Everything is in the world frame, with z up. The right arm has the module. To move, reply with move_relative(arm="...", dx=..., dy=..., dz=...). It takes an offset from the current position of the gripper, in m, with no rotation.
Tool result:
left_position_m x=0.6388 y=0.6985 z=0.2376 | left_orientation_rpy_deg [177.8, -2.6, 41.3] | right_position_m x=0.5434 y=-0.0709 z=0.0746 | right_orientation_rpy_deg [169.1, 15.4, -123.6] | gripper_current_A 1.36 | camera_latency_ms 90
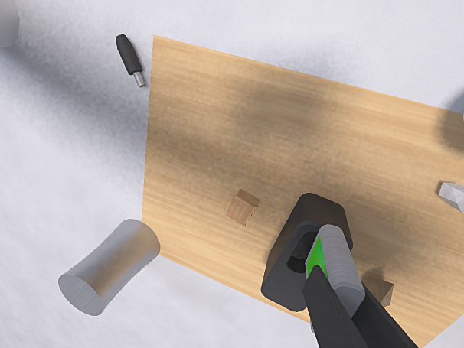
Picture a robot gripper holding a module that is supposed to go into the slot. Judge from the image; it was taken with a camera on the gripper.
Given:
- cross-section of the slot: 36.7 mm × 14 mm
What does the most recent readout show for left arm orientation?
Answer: [177.8, -2.6, 41.3]
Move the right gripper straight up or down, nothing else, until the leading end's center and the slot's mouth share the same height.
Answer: move_relative(arm="right", dx=0.0000, dy=0.0000, dz=-0.0035)
